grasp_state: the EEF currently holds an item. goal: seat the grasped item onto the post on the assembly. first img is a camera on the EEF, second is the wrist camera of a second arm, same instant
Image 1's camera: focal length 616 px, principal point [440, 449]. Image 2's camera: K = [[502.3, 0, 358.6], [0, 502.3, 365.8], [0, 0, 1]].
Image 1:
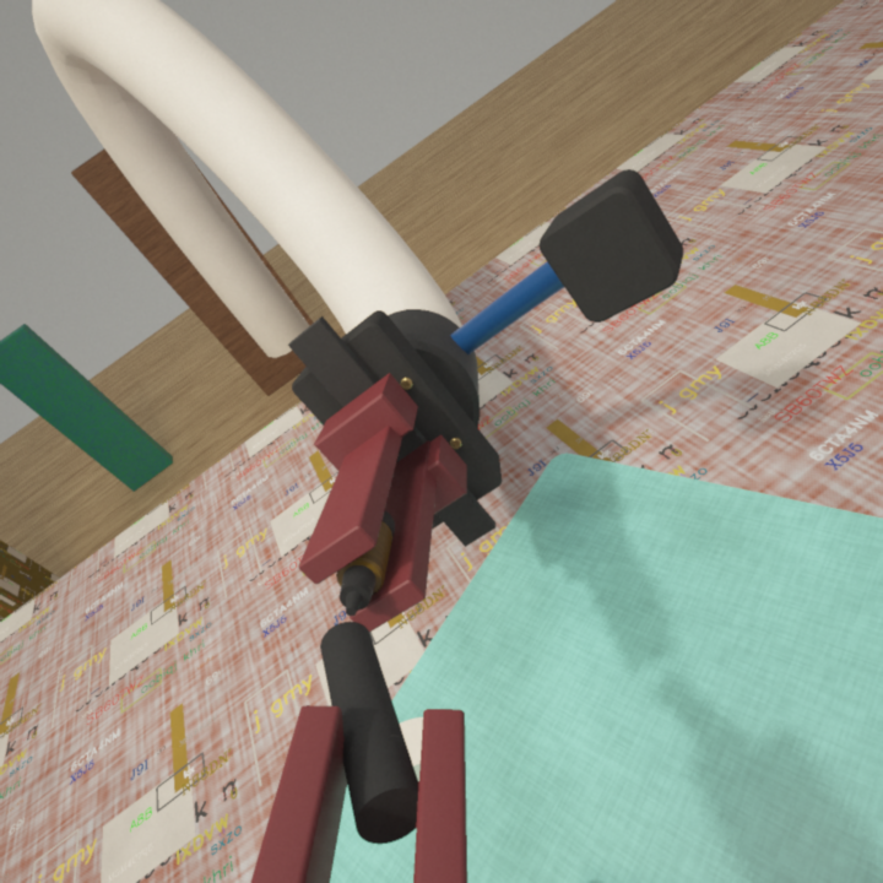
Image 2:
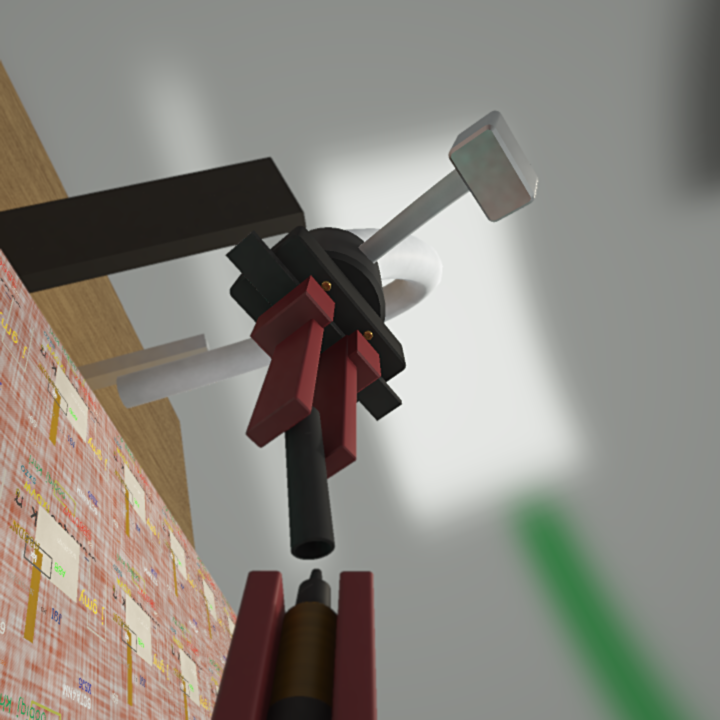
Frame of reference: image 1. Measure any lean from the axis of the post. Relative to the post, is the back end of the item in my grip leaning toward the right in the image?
Yes
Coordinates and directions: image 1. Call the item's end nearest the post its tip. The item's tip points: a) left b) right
a
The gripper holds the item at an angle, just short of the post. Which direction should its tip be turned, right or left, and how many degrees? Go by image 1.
Right, 18 degrees
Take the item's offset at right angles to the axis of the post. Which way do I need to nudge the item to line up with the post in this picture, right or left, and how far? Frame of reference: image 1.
Left, 1 mm
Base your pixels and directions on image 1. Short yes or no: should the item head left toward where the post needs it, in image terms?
Yes
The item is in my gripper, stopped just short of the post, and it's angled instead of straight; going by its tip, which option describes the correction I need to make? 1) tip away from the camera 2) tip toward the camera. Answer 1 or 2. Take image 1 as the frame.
2
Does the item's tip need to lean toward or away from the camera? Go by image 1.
It needs to lean toward the camera.
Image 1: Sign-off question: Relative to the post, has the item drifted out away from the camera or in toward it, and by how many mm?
Out away from the camera, 2 mm
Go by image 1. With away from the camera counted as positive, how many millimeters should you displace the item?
-2 mm
